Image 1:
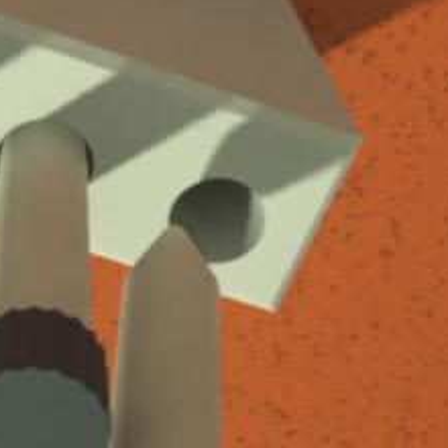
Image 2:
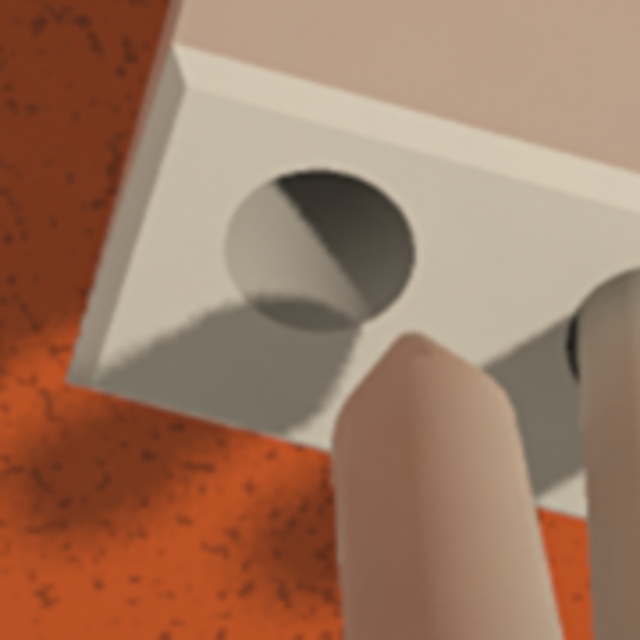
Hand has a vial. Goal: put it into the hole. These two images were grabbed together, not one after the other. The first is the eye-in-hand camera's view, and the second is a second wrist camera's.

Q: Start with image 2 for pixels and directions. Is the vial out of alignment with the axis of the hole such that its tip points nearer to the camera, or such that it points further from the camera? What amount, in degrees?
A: further, 8 degrees

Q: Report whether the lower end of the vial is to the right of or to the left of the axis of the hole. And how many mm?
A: right, 7.2 mm

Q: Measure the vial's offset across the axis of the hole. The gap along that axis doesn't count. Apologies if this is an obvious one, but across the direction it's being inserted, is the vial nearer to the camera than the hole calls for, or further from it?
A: further

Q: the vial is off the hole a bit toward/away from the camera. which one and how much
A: away, 2.0 mm

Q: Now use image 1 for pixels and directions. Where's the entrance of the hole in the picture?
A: (216, 221)

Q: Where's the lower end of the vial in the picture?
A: (174, 234)

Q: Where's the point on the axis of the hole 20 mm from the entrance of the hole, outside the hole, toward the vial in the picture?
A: (236, 307)

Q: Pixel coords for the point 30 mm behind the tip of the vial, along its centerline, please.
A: (165, 410)

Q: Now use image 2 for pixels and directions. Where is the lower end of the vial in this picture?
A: (412, 351)

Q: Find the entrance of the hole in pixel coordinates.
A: (320, 251)

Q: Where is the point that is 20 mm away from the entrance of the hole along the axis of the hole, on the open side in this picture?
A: (296, 440)

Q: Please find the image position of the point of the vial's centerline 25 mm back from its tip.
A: (443, 576)

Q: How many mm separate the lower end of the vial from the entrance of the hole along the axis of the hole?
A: 7.8 mm

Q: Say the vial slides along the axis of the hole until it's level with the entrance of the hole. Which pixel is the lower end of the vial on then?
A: (415, 282)

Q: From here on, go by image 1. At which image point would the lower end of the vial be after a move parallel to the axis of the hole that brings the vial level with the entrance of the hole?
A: (169, 203)
